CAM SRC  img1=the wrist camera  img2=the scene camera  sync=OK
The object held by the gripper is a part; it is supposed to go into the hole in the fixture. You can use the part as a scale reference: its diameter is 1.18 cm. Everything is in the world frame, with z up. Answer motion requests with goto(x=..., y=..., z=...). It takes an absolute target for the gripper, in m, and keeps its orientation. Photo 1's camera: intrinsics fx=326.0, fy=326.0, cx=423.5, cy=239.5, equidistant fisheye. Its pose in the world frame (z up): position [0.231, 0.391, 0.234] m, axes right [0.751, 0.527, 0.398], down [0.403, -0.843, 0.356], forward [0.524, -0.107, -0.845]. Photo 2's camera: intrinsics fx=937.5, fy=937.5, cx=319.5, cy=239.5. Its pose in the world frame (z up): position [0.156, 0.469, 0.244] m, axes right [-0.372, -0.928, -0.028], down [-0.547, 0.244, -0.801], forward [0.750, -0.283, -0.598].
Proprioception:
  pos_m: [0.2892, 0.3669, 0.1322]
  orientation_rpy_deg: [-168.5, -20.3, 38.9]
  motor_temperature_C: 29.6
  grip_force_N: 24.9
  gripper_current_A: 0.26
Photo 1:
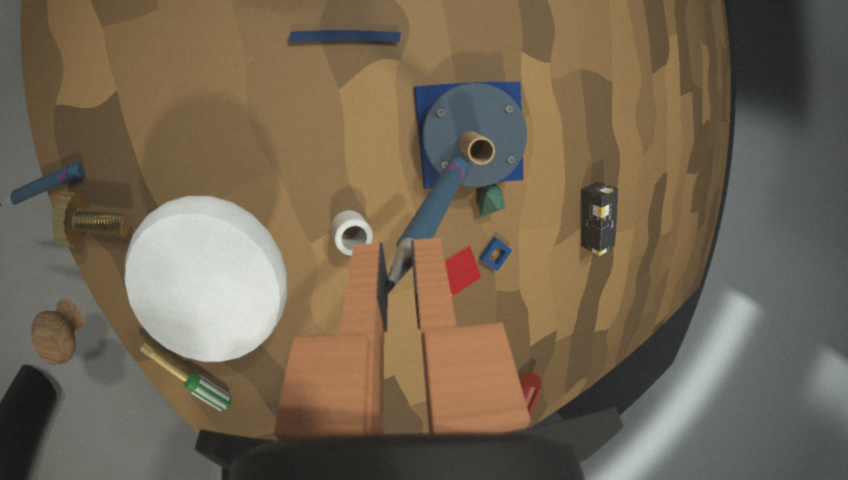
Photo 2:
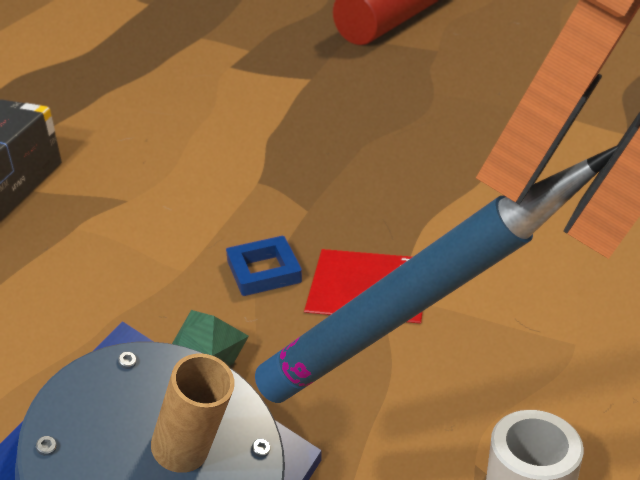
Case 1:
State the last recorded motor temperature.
29.6 C

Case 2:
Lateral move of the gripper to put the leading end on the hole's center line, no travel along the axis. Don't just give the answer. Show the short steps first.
Now at [0.2892, 0.3669, 0.1322]
Move by [0.0066, 0.0154, 0.0056]
x: 0.2892 + 0.0066 = 0.2958
y: 0.3669 + 0.0154 = 0.3823
z: 0.1322 + 0.0056 = 0.1378
=> goto(x=0.2958, y=0.3823, z=0.1378)
